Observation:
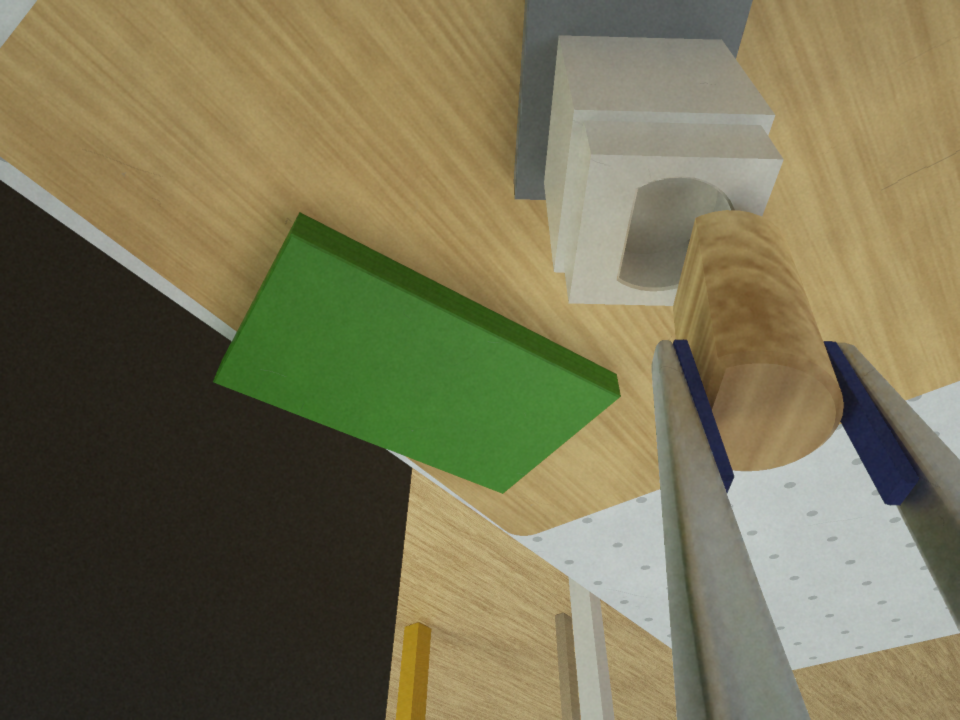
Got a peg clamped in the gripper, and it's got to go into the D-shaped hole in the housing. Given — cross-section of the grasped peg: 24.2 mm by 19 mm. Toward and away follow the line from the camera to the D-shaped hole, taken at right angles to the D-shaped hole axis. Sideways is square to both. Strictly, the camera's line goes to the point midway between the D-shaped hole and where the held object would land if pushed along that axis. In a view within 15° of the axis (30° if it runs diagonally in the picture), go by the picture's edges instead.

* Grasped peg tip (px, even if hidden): (720, 264)
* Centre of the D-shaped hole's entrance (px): (666, 238)
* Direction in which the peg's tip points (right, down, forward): [0.17, -0.65, 0.74]
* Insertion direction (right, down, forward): [0.01, -0.70, 0.71]
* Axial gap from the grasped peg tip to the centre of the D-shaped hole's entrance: 3.6 mm
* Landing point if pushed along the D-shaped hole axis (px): (715, 253)
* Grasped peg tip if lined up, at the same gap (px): (669, 249)

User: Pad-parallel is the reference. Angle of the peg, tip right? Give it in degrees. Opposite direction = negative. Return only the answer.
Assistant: +9.1

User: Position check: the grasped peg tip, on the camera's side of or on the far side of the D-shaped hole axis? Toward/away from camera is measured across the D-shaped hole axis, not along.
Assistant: Far side

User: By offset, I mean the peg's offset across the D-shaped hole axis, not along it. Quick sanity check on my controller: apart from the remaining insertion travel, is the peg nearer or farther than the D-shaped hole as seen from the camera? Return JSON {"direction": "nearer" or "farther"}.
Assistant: {"direction": "farther"}

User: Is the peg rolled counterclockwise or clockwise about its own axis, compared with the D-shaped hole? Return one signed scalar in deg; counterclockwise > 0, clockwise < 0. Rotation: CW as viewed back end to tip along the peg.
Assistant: +0.9

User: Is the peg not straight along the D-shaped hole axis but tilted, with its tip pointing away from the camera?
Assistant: Yes

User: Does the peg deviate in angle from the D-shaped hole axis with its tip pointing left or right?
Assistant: Right

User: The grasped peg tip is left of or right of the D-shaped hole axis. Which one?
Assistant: Right

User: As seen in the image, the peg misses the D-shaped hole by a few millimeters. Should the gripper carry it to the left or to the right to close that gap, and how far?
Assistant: To the left, 7.4 mm
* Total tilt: 9.8°
